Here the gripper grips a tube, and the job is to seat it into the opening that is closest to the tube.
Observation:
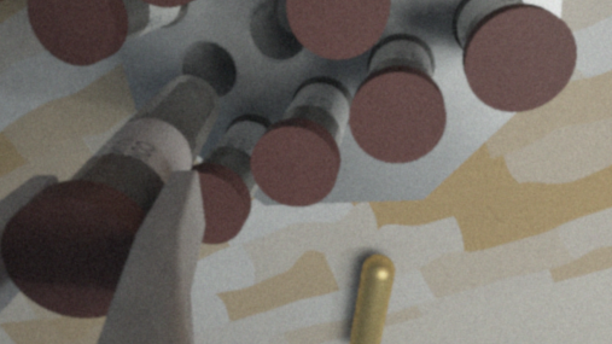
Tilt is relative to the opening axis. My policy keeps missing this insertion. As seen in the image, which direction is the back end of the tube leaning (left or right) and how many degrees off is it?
Right, 10 degrees

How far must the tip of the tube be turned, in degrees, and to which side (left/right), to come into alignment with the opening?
10 degrees, right

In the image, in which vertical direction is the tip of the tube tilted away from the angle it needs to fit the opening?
Down

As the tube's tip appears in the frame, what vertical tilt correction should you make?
Tip tilted up

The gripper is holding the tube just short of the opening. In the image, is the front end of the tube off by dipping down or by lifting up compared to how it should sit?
down

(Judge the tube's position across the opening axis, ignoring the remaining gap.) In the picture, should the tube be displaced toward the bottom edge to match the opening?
No

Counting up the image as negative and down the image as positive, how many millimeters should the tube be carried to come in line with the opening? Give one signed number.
-5.8 mm

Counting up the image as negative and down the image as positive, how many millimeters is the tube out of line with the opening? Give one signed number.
+5.8 mm
